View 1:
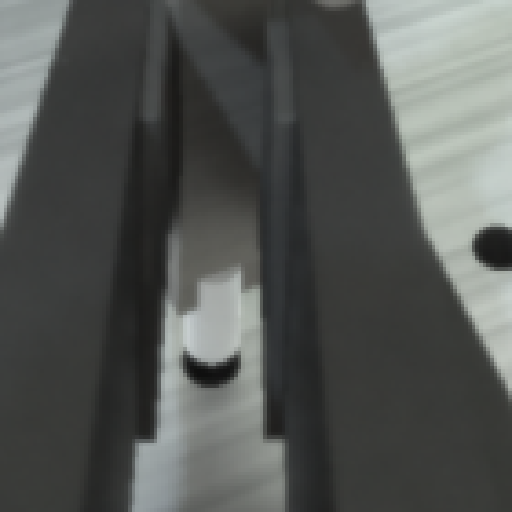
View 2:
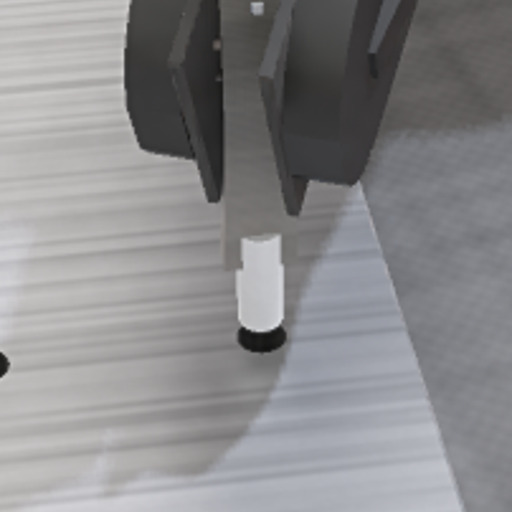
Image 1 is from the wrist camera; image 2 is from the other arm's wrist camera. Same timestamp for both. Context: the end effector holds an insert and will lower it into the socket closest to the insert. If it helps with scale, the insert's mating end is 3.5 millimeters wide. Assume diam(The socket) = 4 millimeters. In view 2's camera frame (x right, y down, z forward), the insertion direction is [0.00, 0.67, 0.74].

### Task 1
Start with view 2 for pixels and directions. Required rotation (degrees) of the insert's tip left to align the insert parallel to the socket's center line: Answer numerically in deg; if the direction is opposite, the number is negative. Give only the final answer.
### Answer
0

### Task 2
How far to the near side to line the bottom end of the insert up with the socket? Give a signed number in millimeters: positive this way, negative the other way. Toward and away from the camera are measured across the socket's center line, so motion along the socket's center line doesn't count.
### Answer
-0.2
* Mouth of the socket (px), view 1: (211, 361)
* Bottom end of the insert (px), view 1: (211, 341)
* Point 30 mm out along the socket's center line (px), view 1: (217, 49)
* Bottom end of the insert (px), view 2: (260, 317)
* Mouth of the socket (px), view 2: (261, 336)
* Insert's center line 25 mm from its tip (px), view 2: (256, 36)
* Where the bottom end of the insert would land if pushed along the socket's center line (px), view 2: (260, 337)
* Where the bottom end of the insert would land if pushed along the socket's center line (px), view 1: (211, 358)
